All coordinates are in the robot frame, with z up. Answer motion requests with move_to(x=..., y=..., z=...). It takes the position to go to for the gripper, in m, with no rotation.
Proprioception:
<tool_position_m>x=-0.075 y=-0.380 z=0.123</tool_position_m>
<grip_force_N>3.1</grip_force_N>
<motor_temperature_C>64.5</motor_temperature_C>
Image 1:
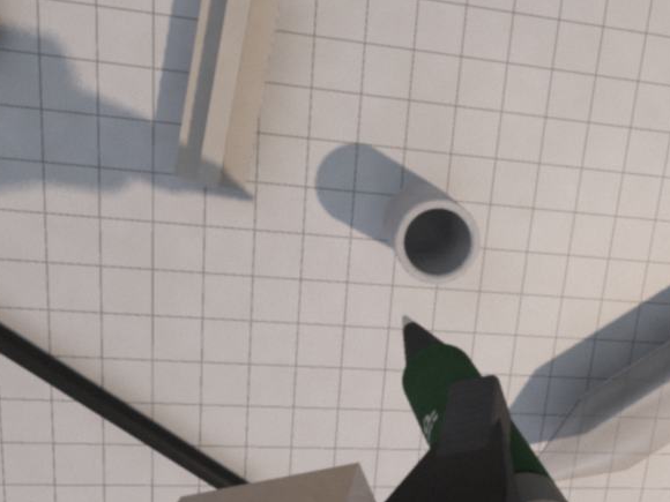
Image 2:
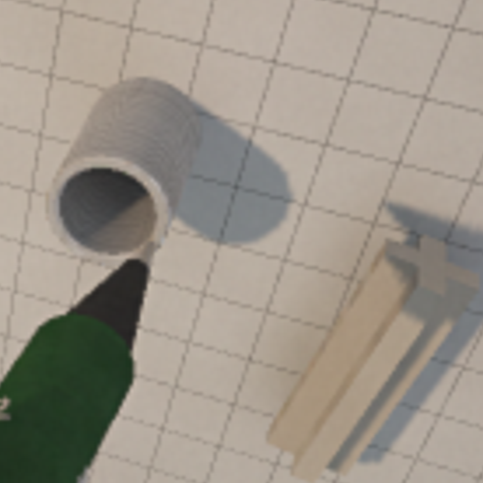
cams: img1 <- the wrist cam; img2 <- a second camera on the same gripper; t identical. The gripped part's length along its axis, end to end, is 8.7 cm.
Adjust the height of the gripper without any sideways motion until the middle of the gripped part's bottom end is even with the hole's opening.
move_to(x=-0.075, y=-0.380, z=0.098)
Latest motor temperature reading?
64.5 C
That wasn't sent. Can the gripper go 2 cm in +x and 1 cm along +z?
move_to(x=-0.055, y=-0.380, z=0.133)
